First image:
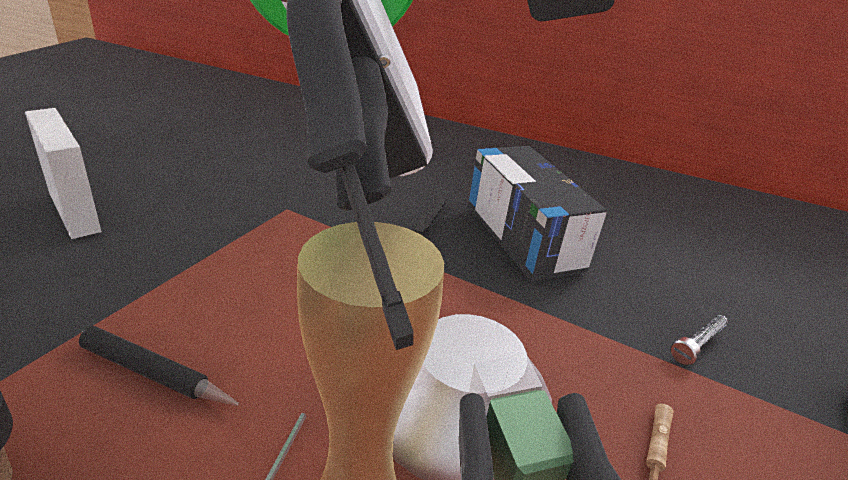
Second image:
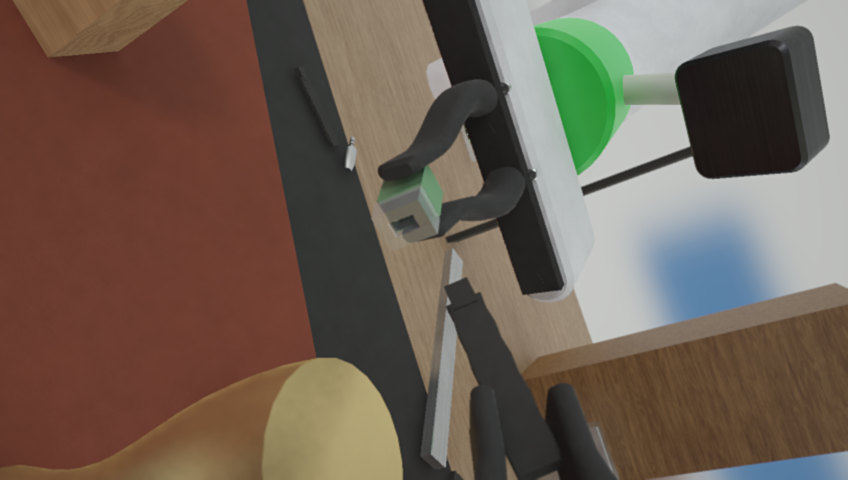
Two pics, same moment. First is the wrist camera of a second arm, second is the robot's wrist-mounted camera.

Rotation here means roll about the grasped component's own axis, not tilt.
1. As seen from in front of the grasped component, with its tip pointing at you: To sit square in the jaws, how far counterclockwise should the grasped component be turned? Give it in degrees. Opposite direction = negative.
18.2
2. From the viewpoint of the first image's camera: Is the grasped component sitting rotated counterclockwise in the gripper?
No
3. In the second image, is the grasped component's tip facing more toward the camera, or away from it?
Away
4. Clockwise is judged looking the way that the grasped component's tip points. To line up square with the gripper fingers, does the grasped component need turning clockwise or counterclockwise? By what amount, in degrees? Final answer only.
18.2 degrees clockwise
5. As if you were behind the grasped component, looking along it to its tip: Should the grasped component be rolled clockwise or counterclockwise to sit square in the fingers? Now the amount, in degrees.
18.2 degrees clockwise
